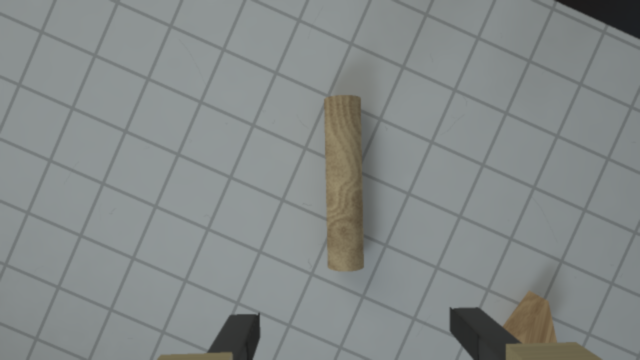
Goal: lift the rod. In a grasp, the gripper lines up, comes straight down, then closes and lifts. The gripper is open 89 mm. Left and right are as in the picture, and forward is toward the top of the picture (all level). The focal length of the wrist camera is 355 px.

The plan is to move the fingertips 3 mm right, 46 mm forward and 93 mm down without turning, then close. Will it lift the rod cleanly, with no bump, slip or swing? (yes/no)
yes

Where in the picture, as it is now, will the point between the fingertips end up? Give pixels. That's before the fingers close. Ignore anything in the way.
(345, 205)

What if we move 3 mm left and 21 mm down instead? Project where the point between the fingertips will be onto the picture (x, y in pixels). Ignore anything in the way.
(345, 305)

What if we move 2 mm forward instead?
(355, 317)

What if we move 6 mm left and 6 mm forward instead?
(342, 309)
